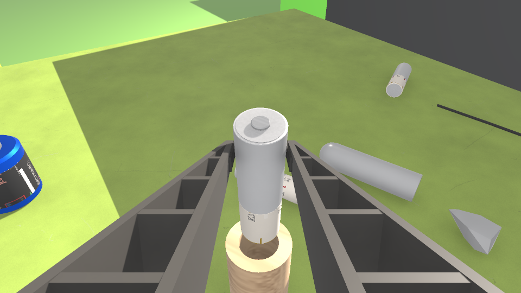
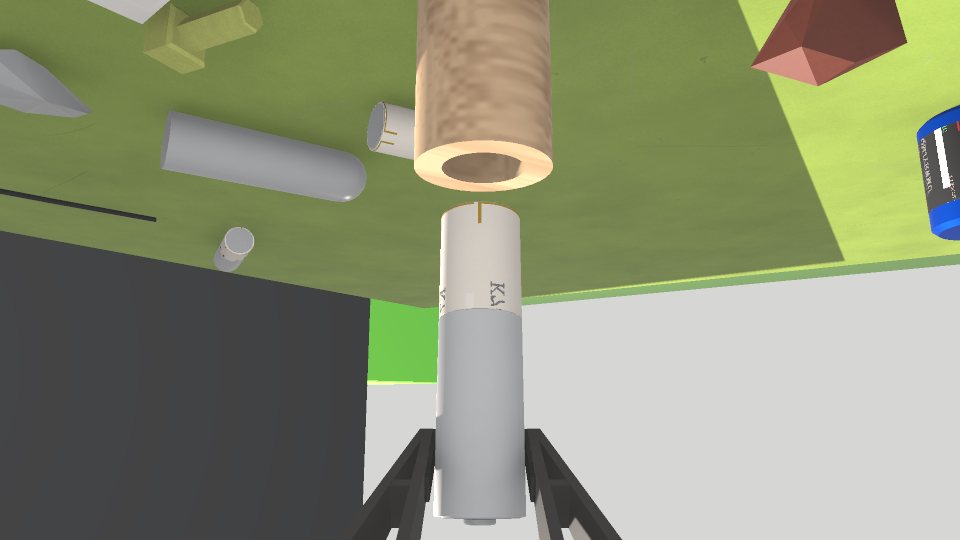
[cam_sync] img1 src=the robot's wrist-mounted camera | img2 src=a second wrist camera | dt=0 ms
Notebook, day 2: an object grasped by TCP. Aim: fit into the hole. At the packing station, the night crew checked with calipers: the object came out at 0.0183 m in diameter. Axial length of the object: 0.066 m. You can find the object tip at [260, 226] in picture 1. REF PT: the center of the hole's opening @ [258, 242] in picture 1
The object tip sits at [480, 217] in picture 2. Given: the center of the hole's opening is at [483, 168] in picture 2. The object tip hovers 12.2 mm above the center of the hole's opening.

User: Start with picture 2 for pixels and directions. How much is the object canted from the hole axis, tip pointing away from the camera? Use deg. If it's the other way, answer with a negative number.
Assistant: 9
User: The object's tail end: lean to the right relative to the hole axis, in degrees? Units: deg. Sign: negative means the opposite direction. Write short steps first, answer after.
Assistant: Tip at [480, 217]
50 mm back along its center line: [480, 438]
If it were straight, that would be at [480, 439]
The difference has a component of 0.6 px to the left
At about 4.73 px/mm, that's 0.6 / 4.73 = 0.1 mm
Its tail end leans asin(0.1 / 50) = 0° that way
Answer: 0
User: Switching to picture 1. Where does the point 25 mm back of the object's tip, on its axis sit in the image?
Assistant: [260, 195]
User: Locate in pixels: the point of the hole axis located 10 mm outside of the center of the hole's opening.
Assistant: [258, 229]
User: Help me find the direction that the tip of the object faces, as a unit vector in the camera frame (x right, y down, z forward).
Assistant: [0.00, 0.69, 0.72]
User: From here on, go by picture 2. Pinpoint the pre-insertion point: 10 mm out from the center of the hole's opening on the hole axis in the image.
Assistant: [483, 209]
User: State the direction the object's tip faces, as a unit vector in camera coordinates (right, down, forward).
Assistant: [0.00, -0.94, 0.35]
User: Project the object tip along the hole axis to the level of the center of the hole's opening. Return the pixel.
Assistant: [480, 168]
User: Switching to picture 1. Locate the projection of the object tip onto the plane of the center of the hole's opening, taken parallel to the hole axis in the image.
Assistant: [260, 242]
